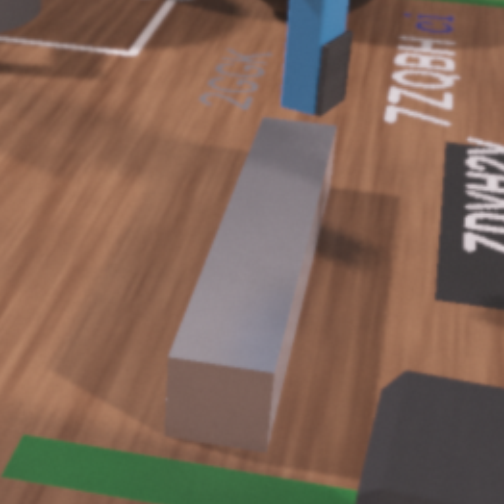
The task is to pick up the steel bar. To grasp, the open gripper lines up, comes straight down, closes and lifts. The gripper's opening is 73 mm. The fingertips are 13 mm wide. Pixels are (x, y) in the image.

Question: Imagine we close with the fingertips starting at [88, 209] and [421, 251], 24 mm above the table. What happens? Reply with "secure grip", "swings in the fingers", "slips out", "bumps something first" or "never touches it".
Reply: never touches it
